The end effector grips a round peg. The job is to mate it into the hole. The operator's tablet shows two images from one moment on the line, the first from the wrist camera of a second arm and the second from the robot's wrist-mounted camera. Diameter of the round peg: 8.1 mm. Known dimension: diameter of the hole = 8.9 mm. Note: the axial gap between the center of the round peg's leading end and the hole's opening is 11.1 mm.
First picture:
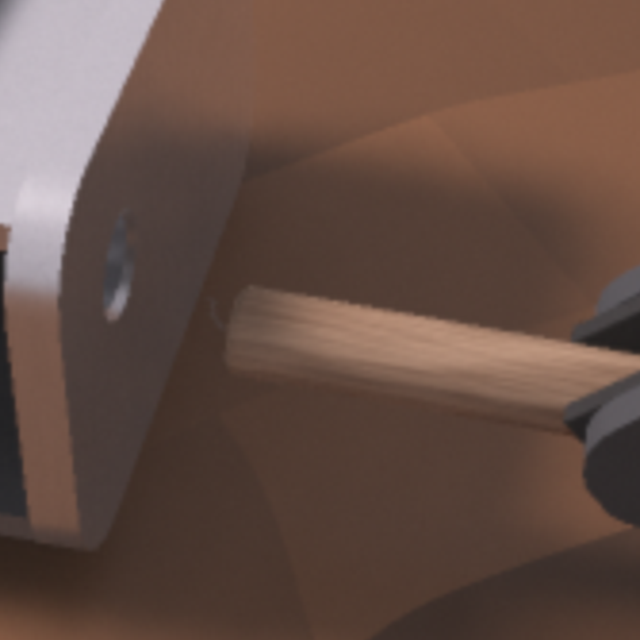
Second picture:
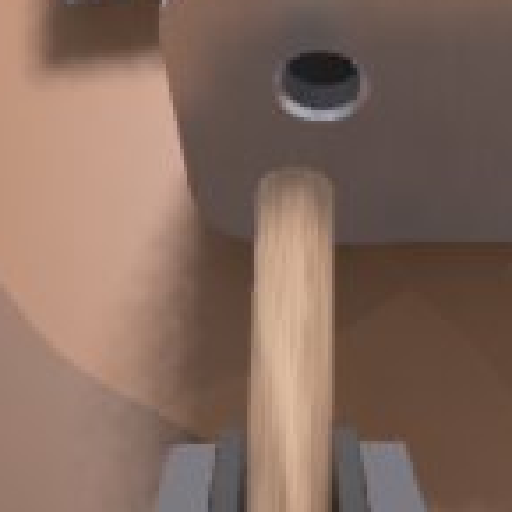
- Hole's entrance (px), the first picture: x=120, y=264
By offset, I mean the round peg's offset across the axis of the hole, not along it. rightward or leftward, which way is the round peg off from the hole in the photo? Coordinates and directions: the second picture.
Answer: leftward
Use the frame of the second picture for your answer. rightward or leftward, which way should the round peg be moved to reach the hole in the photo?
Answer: rightward
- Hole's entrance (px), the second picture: x=320, y=87
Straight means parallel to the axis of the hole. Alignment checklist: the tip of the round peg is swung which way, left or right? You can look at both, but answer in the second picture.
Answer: left
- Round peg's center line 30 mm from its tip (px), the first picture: x=559, y=387
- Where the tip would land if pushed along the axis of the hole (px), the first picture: x=115, y=310
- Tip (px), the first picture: x=232, y=328
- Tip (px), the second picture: x=295, y=185
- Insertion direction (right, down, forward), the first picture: [-0.98, -0.13, 0.15]
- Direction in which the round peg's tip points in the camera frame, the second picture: [0.04, -0.82, 0.56]
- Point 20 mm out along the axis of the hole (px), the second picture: x=312, y=227
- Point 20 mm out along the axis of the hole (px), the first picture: x=334, y=296
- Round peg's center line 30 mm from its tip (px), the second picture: x=290, y=434
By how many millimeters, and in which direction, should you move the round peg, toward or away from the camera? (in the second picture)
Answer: 3.7 mm toward the camera
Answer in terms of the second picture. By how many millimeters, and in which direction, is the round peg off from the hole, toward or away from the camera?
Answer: 3.7 mm away from the camera
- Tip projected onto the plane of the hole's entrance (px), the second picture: x=300, y=110
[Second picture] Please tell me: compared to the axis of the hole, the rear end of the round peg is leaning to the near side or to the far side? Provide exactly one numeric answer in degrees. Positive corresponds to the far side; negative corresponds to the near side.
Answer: 4
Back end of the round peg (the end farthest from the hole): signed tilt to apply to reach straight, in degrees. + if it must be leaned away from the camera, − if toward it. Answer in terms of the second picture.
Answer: -4°
